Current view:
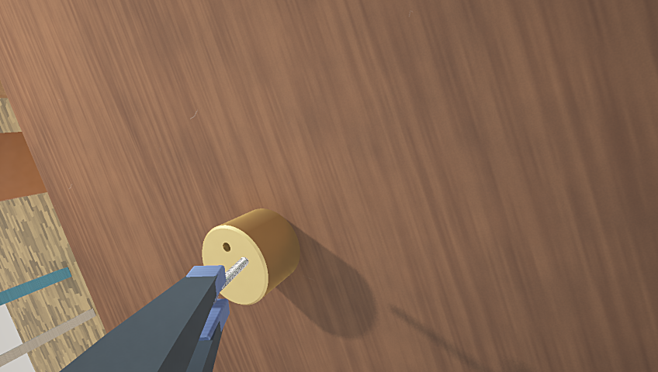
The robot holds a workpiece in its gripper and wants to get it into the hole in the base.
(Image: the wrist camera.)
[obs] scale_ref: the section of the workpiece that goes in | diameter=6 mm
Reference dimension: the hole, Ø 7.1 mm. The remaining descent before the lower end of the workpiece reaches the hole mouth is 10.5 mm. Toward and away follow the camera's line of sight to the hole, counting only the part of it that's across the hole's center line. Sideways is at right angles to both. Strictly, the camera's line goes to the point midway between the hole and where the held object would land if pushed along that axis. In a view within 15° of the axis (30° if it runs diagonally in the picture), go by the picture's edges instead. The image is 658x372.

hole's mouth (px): (226, 247)
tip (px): (244, 261)
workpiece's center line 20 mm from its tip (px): (227, 277)
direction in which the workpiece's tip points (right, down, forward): [0.24, -0.24, 0.94]
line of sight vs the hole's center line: 51 deg
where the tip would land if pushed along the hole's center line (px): (255, 254)
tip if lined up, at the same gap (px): (215, 253)
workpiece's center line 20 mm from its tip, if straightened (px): (221, 275)

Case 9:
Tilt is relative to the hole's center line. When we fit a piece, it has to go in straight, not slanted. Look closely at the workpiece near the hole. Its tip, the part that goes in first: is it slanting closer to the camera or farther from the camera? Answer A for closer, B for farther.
B

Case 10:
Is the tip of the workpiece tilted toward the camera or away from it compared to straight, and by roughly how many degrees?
Away from the camera, 11°

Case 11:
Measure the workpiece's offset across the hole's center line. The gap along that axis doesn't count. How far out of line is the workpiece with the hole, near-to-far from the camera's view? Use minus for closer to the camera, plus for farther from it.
-21.2 mm

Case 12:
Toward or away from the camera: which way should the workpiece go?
Away from the camera

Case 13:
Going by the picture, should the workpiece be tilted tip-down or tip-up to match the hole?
tip-down
